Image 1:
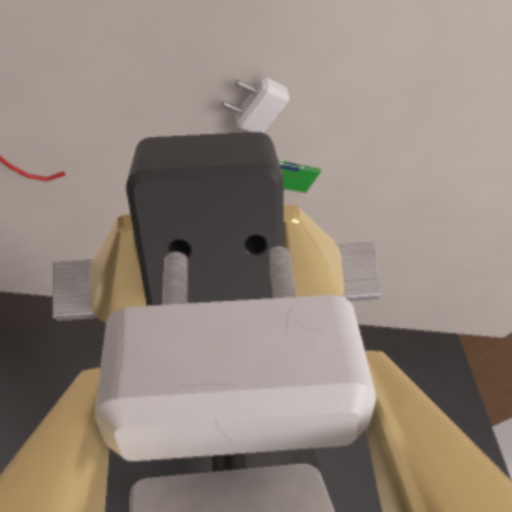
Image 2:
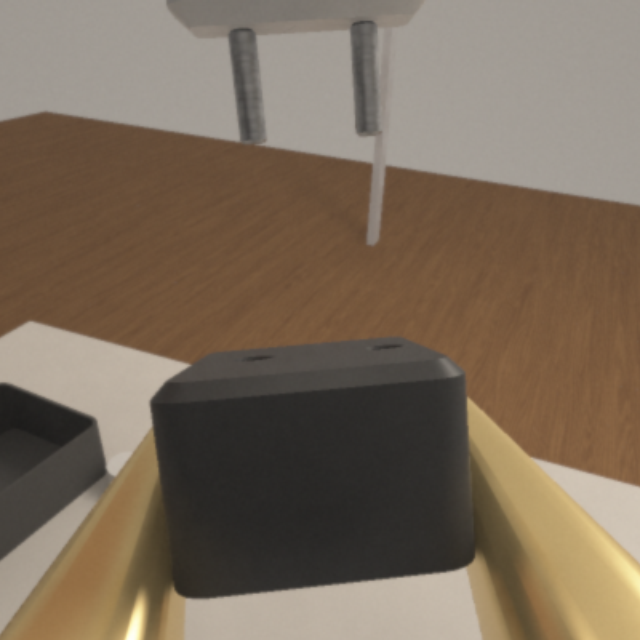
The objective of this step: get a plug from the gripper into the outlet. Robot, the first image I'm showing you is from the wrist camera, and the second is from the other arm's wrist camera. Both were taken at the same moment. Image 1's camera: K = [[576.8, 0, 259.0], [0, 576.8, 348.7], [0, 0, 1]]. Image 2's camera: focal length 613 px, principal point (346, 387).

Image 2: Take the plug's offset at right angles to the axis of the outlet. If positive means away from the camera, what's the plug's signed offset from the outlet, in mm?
+16.0 mm

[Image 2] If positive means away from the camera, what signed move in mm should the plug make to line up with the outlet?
-16.0 mm

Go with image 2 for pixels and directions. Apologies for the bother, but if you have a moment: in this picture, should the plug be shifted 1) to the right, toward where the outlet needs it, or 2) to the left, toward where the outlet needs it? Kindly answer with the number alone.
2

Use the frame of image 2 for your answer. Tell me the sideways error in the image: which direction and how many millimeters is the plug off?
Right, 1.8 mm

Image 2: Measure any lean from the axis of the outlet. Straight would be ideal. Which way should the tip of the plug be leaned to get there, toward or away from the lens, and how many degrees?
Toward the lens, 11°

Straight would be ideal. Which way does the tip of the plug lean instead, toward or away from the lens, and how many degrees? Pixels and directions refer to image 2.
Away from the lens, 11°

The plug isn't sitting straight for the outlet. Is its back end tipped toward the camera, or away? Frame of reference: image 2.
Toward
